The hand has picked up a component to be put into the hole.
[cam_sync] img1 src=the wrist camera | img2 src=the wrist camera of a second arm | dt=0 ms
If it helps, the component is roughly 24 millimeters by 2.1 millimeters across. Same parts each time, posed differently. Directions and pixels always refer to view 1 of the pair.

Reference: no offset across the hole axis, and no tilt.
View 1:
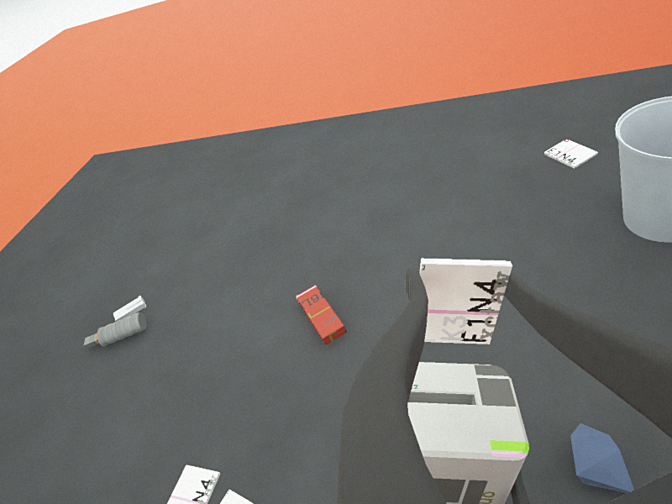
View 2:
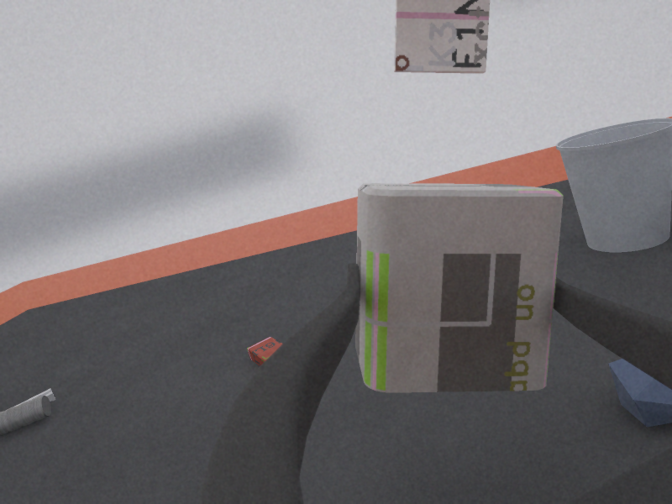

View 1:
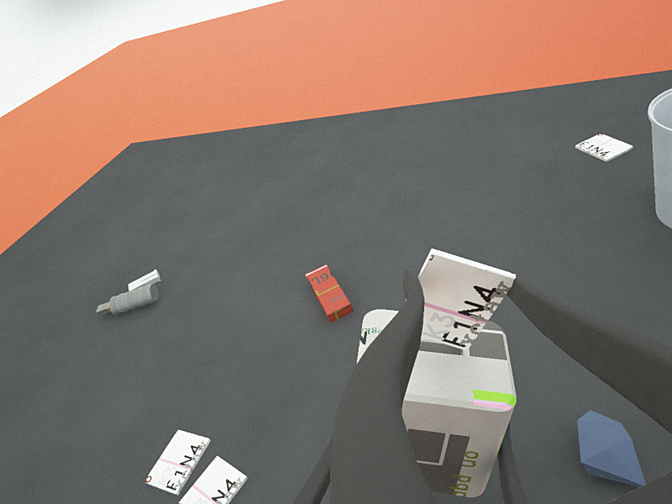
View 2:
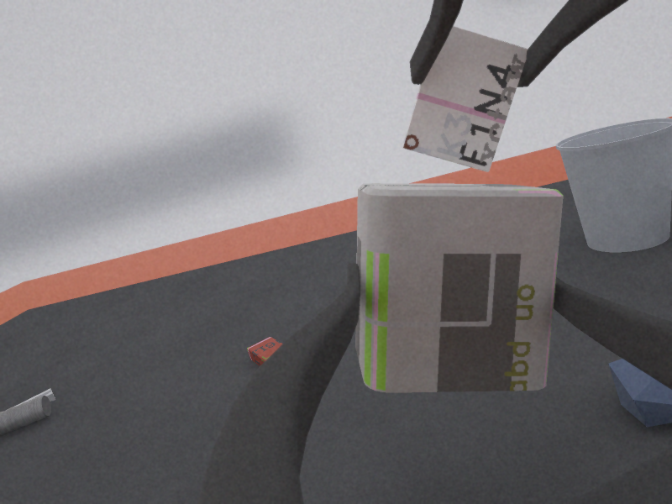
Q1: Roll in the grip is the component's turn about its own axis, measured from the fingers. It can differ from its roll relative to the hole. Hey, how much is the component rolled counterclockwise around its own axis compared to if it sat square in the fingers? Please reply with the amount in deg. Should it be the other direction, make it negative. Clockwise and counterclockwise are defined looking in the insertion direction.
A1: -6
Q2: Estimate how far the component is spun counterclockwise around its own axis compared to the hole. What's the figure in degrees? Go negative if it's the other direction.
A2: 0
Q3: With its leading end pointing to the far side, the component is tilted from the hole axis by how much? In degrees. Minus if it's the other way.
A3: 0
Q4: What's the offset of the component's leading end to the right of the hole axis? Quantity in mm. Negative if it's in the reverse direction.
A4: 2.1

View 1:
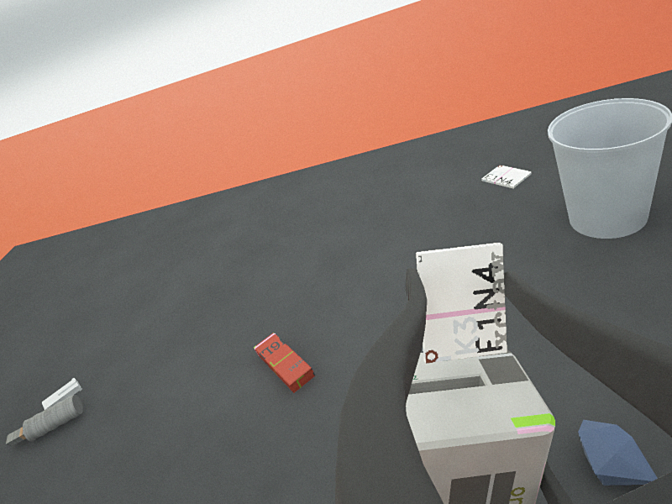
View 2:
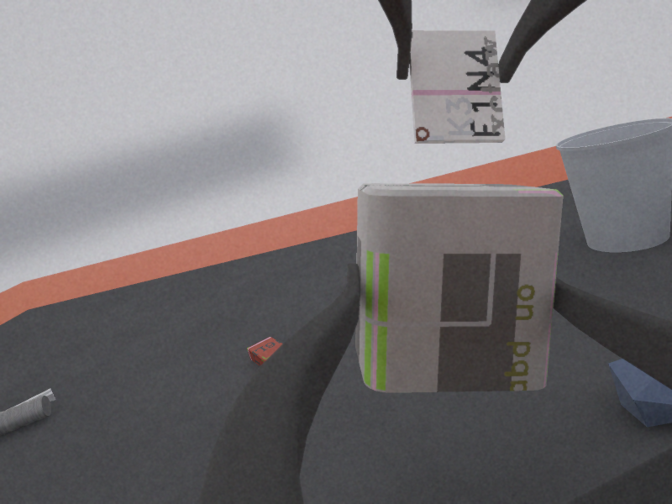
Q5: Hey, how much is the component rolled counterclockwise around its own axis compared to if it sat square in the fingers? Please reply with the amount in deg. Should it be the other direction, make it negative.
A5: 9
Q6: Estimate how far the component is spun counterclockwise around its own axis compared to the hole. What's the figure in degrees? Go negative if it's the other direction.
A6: 1
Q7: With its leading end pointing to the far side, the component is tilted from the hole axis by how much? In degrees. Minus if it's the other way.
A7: -18
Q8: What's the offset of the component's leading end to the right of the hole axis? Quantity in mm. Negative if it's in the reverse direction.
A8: 6.1
